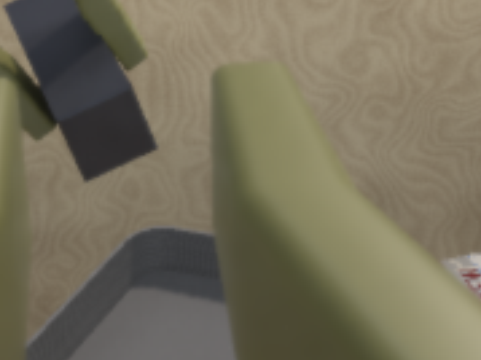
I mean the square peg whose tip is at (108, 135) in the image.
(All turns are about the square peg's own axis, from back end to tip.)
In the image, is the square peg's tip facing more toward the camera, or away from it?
toward
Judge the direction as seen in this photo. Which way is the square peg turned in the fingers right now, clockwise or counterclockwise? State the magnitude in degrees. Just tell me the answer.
16 deg clockwise
